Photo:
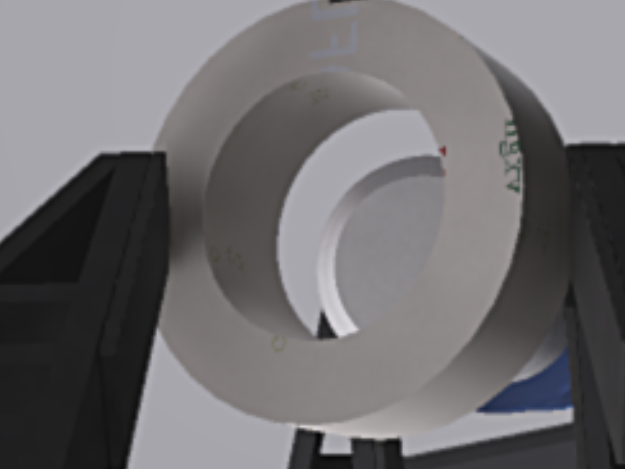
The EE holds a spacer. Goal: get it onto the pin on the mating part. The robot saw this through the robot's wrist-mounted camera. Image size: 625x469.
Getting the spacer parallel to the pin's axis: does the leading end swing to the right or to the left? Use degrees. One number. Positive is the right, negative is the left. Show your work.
Leading end at (388,232)
10 mm back along its center line: (327,206)
If it were straight, that would be at (361,220)
The difference has a component of 35.6 px to the left
At about 13.61 px/mm, that's 35.6 / 13.61 = 2.6 mm
Its back end leans asin(2.6 / 10) = 15° that way, so its leading end points to the right
=> -15
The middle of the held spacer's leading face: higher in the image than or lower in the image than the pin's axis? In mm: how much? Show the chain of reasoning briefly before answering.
Leading end at (388,232), pin at (422,265)
Gap along the axis ≈ 12.1 mm
Pushed straight on, it lands at (416,245)
Its miss has a component of 20.1 px toward the top of the picture
Scale that way ≈ 11.96 px/mm
Offset = 20.1 / 11.96 = 1.7 mm
=> 1.7 mm higher
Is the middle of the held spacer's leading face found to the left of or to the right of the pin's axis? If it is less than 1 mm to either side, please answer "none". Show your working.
Leading end at (388,232), pin at (422,265)
Gap along the axis ≈ 12.1 mm
Pushed straight on, it lands at (416,245)
Its miss has a component of 5.5 px to the left
Scale that way ≈ 11.74 px/mm
Offset = 5.5 / 11.74 = 0.5 mm
=> none
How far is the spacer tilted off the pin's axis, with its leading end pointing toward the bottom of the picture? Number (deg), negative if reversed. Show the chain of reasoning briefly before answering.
Leading end at (388,232)
10 mm back along its center line: (327,206)
If it were straight, that would be at (361,220)
The difference has a component of 14.9 px toward the top of the picture
At about 13.92 px/mm, that's 14.9 / 13.92 = 1.1 mm
Its back end leans asin(1.1 / 10) = 6° that way, so its leading end points toward the bottom of the picture
=> 6
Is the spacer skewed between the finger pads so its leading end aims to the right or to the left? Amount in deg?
27° right
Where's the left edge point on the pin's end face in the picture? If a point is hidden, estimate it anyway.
(334,267)
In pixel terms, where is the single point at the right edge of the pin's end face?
(512,264)
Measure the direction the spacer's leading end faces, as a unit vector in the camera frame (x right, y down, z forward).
[0.44, 0.26, 0.86]
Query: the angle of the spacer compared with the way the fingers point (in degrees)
46
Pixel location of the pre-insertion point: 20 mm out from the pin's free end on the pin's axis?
(373,246)
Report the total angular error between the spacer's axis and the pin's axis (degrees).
16
